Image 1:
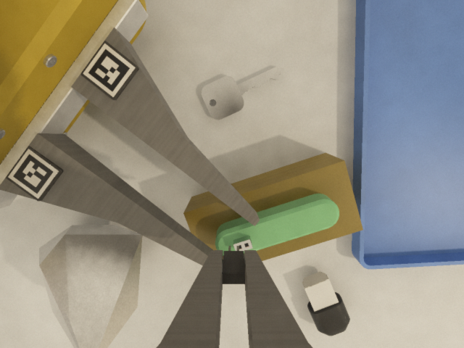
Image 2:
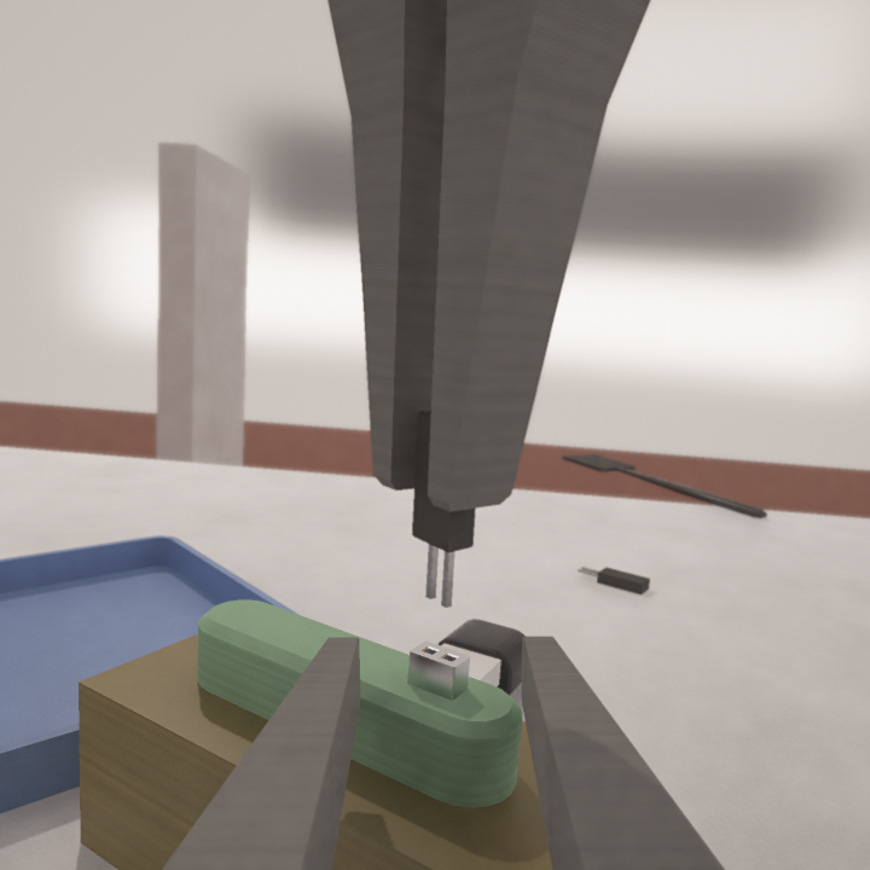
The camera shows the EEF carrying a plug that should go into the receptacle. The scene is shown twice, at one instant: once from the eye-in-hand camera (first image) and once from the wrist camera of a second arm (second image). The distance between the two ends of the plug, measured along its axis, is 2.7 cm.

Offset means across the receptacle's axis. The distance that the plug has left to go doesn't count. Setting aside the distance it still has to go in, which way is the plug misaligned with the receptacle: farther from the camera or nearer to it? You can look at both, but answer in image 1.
Nearer
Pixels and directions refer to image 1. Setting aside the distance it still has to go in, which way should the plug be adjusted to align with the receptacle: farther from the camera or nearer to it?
Farther
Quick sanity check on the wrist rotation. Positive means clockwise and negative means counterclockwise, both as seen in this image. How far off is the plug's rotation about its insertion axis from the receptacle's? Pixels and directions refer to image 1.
18°
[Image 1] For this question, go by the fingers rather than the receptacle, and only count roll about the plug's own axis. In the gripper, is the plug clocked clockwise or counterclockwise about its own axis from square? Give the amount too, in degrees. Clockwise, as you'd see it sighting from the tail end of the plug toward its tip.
0°
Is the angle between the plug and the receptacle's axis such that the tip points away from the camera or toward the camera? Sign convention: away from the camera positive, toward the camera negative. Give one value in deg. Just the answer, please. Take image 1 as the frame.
1
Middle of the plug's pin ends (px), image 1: (233,246)
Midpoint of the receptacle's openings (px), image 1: (243,246)
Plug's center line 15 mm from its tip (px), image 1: (233,262)
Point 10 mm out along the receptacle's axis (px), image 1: (243,256)
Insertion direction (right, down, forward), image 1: [0.00, -0.20, 0.98]
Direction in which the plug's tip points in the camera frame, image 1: [0.01, -0.17, 0.98]
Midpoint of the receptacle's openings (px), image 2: (439,653)
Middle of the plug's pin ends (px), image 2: (438,601)
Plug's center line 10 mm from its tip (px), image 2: (442,533)
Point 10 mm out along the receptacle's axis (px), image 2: (444,591)
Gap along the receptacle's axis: 10.9 mm
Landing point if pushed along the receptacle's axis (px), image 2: (433,673)
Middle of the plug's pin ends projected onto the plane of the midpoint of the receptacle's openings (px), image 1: (233,236)
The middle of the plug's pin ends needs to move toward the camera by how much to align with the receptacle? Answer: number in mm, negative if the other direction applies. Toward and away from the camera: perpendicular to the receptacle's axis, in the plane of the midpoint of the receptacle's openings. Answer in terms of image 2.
-6.4
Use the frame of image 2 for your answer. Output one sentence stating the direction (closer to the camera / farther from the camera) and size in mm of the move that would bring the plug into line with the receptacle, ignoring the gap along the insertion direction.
Move it 6.4 mm farther from the camera.
